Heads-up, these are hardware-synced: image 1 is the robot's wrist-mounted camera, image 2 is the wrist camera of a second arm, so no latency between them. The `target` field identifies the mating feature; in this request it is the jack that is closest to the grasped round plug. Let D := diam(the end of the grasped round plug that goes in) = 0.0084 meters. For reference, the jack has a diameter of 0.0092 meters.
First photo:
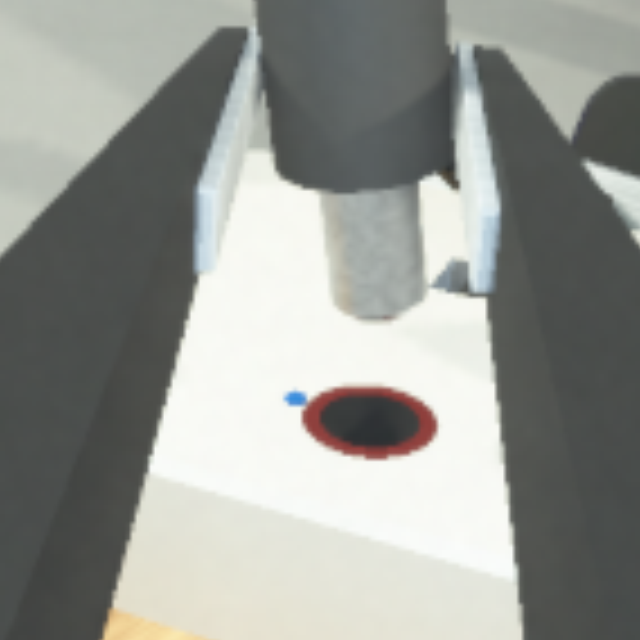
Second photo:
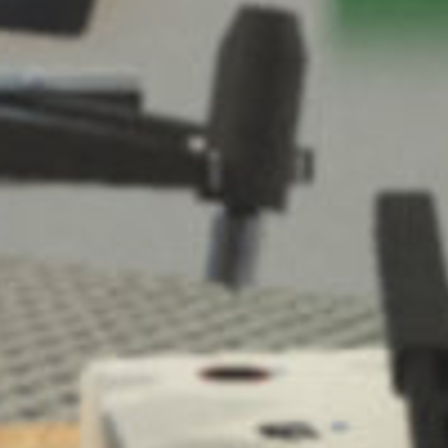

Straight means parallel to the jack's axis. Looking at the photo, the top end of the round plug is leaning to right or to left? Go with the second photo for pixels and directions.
right

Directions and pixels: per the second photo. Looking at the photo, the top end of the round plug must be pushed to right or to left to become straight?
left

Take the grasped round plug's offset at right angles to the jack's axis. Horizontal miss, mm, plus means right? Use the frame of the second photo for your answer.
-1.4 mm

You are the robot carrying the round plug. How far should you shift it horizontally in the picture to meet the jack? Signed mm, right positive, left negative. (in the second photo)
+1.4 mm

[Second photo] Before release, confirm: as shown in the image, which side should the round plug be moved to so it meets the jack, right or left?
Right

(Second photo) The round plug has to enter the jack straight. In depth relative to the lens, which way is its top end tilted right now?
Away from the lens

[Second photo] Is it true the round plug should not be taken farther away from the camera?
Yes

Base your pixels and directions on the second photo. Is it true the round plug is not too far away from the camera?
No

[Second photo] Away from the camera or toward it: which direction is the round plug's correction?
Toward the camera.
